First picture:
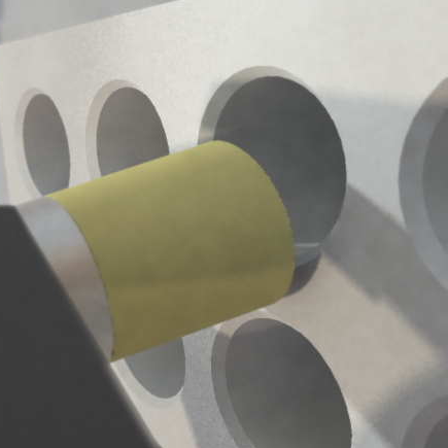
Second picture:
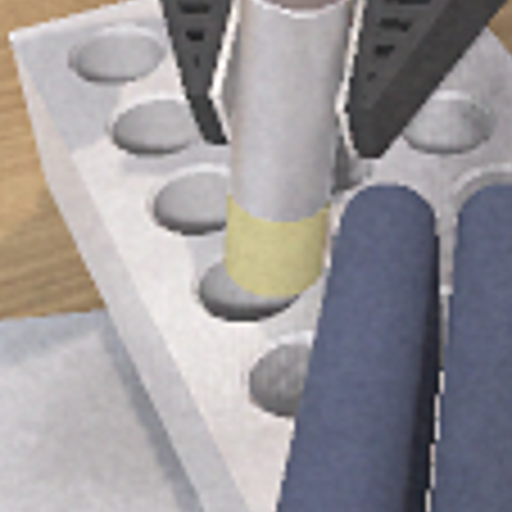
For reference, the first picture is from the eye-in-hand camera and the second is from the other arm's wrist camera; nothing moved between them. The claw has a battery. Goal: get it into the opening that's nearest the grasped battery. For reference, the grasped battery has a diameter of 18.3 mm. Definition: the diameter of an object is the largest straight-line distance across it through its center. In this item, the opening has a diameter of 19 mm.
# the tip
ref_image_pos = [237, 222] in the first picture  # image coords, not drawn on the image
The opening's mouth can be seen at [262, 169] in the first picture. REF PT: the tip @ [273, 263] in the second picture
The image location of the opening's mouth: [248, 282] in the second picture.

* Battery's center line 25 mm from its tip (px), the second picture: [282, 163]
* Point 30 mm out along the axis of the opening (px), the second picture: [229, 158]
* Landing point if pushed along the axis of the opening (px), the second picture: [275, 275]
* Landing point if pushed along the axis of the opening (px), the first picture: [261, 217]

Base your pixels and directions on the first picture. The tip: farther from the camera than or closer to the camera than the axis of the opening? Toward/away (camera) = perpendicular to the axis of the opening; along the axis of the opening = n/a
Farther

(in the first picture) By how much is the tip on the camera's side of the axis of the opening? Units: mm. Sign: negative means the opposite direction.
-2

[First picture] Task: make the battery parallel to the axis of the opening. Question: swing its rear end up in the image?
Yes

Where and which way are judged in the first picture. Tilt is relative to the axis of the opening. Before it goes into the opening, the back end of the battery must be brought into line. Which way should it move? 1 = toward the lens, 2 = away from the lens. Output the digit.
1

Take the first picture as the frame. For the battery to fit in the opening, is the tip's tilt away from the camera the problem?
No
